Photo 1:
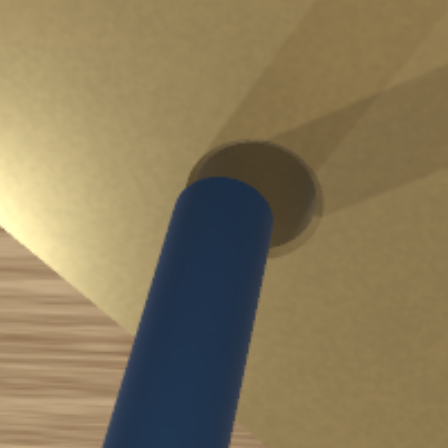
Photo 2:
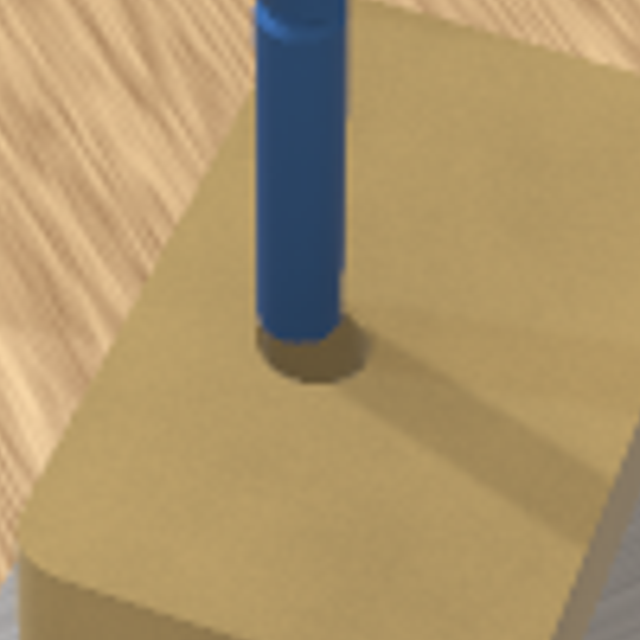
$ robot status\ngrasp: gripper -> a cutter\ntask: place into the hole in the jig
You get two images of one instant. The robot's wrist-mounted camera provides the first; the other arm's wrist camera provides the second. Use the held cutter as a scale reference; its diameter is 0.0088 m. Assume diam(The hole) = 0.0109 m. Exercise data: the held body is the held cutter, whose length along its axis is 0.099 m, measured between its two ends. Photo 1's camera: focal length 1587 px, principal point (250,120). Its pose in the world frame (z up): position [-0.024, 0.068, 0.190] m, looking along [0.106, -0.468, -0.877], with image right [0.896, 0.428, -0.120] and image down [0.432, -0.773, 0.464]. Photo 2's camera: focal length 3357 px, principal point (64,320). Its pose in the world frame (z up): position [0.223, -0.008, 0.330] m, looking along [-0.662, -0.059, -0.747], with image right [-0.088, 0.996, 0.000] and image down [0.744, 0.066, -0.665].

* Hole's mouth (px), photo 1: (254,200)
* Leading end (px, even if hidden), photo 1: (224,213)
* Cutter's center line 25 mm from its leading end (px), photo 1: (177,401)
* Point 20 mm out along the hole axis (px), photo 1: (223,332)
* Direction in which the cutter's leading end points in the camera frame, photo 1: [0.12, -0.51, 0.85]
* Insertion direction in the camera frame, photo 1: [0.12, -0.46, 0.88]
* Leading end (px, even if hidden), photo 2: (299,316)
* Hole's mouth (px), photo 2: (315,339)
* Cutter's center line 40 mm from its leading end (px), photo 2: (301,37)
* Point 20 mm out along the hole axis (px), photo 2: (326,205)
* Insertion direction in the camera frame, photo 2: [0.00, 0.66, 0.75]
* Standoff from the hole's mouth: 1 mm
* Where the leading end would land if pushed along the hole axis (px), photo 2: (299,325)
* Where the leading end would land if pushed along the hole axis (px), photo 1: (226,206)
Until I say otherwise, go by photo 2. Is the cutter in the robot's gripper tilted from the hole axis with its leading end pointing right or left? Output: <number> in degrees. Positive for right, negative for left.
3
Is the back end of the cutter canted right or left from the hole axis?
Left
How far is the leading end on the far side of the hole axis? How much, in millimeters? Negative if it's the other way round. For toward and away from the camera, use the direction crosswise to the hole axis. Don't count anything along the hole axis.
2
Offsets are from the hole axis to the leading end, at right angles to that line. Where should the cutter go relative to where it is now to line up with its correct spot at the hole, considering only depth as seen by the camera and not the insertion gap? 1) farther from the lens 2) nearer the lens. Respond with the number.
2
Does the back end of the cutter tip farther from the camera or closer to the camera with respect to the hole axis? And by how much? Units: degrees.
Closer, 1°
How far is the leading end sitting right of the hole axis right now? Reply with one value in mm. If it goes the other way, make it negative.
-2
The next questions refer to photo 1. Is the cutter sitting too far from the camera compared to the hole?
Yes
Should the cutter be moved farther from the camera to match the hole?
No
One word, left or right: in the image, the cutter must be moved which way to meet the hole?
right
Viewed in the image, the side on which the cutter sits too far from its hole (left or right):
Left
